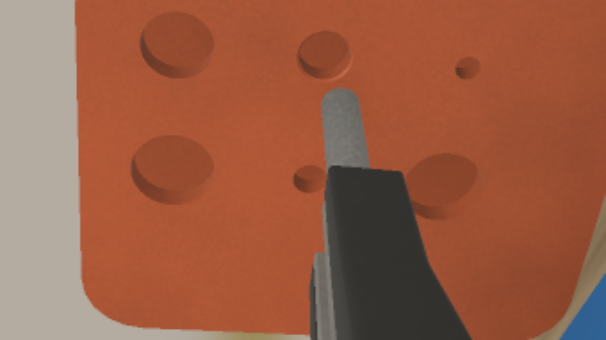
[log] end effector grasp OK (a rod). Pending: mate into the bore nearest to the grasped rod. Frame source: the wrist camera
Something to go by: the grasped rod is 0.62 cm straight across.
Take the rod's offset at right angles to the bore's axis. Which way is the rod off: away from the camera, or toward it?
away
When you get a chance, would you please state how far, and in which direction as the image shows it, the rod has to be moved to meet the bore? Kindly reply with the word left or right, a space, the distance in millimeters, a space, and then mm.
left 1 mm
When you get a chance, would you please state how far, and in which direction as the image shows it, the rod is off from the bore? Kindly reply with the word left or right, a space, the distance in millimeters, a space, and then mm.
right 1 mm
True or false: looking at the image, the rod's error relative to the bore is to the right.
True
